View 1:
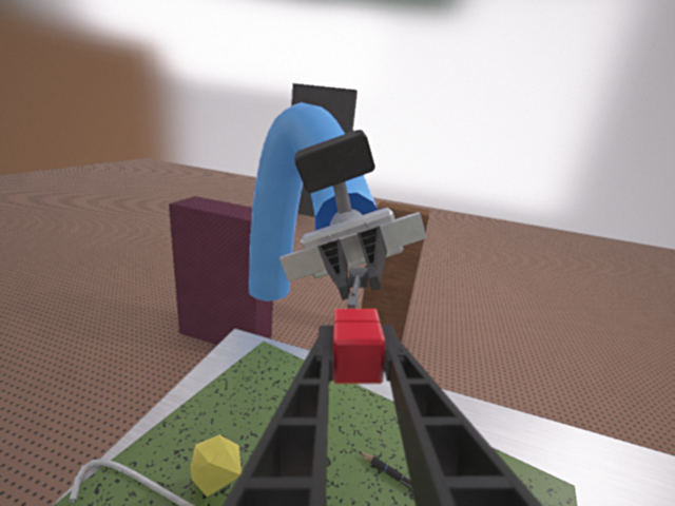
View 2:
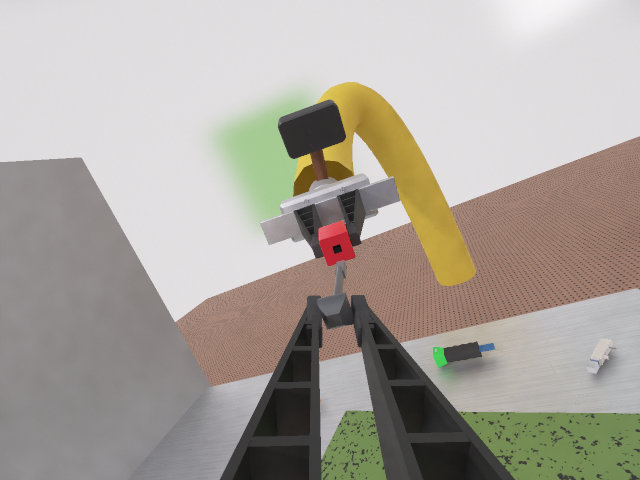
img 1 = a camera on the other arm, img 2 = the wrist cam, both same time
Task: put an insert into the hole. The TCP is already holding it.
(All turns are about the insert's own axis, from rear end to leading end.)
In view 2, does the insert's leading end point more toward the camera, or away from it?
away

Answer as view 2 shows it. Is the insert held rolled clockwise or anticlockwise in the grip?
anticlockwise
